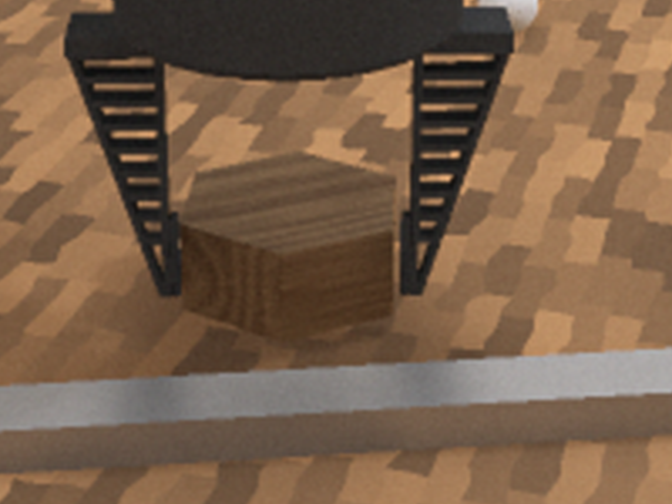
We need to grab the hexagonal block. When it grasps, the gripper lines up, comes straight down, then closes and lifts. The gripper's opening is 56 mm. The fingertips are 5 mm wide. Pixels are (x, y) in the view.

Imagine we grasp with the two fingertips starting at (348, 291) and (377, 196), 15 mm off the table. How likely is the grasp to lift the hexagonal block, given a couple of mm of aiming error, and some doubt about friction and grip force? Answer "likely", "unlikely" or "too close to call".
too close to call
